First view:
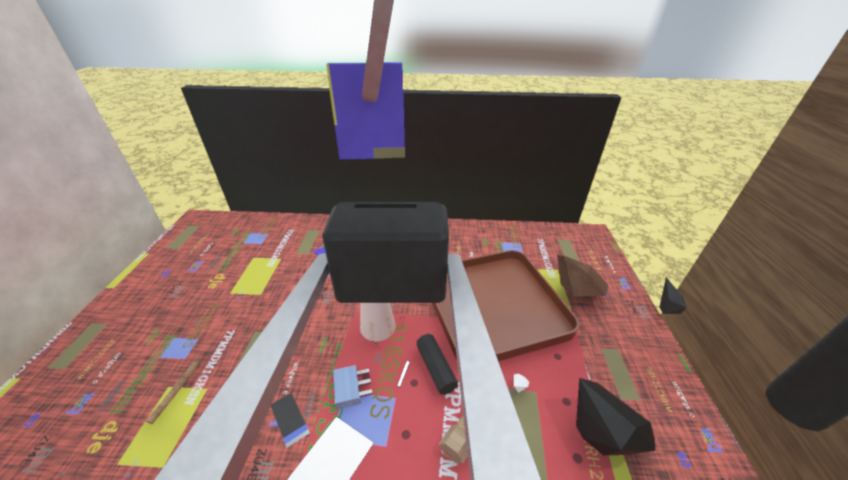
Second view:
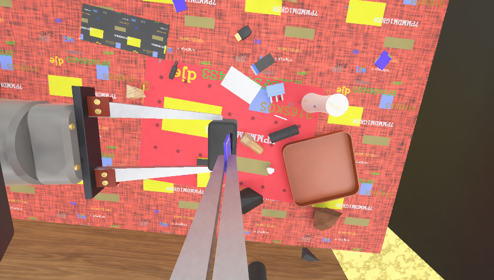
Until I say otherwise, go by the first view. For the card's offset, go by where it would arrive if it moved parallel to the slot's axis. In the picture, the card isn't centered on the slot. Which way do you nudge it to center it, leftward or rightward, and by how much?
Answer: Rightward, 3.3 mm
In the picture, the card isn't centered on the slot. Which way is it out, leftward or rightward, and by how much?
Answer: Leftward, 3.3 mm
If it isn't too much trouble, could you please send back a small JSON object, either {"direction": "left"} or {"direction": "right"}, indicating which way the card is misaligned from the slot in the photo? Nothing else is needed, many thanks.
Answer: {"direction": "left"}
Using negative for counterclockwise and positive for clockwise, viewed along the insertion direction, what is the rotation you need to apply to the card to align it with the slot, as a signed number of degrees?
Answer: +5°
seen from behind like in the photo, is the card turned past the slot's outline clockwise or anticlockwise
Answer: anticlockwise
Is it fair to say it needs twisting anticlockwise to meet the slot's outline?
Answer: No
